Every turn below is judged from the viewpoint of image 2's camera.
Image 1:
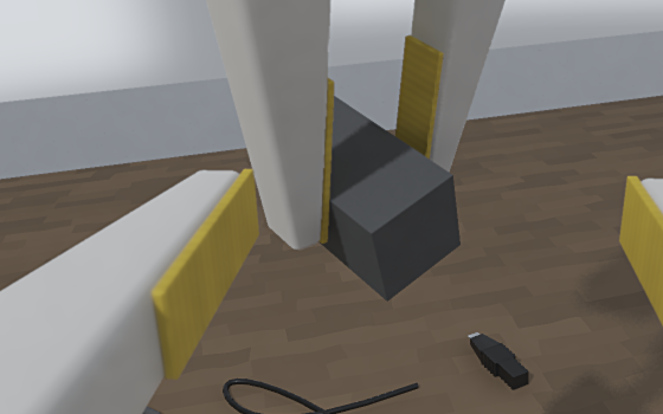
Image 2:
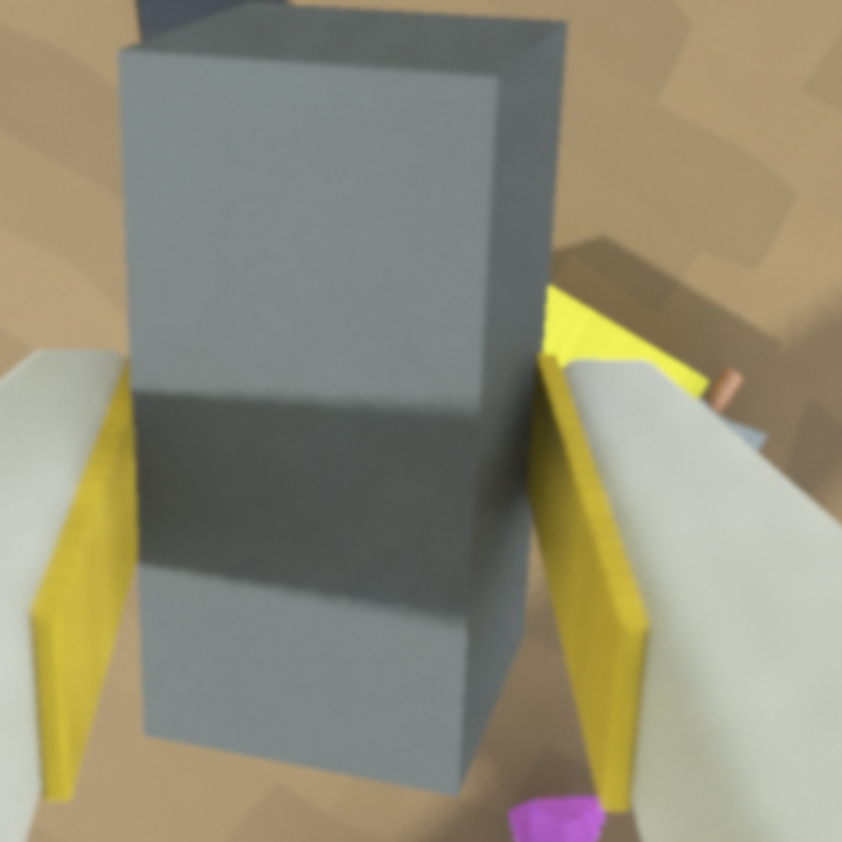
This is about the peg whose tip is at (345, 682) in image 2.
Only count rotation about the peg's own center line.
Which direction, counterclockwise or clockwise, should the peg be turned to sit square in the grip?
Counterclockwise

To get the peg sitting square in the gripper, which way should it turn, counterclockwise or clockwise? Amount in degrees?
17° counterclockwise
